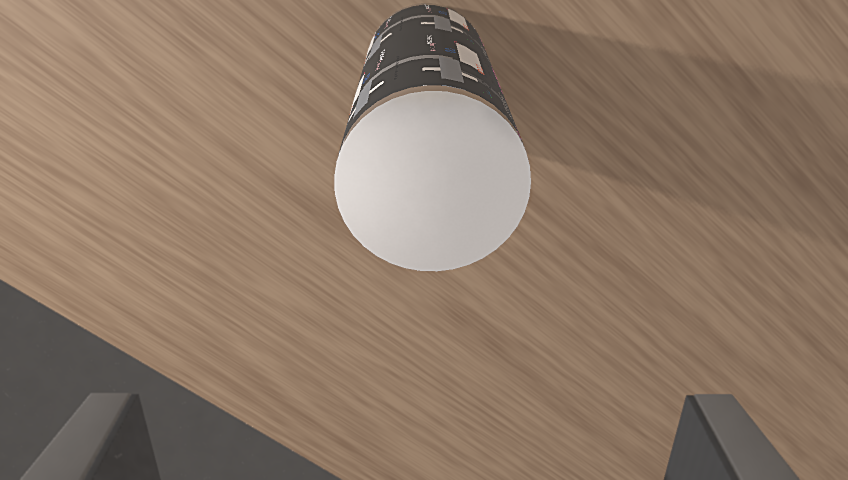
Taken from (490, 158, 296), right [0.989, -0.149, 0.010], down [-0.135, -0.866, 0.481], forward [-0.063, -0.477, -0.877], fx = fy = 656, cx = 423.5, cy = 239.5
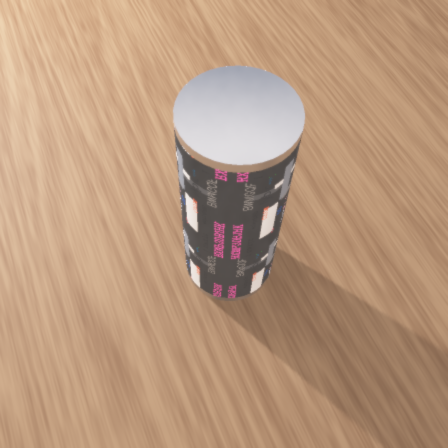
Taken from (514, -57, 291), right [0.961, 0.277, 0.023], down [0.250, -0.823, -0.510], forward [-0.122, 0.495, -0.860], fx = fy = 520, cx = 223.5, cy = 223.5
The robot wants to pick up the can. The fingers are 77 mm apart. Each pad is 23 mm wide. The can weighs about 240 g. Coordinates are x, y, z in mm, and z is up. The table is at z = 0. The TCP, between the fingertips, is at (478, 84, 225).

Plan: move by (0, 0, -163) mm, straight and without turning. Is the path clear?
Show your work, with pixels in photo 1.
Path of the gripper's tip: (413, 451) to (415, 112)
Height above the table: 225 mm to 62 mm
After 159 mm, the body of the gripper hits the can at (337, 160).
Answer: No

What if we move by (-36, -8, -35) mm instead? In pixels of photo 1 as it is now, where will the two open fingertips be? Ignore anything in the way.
(58, 371) and (435, 372)

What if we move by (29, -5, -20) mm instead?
(362, 366) and (796, 367)

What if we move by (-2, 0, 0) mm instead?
(144, 452) and (659, 453)
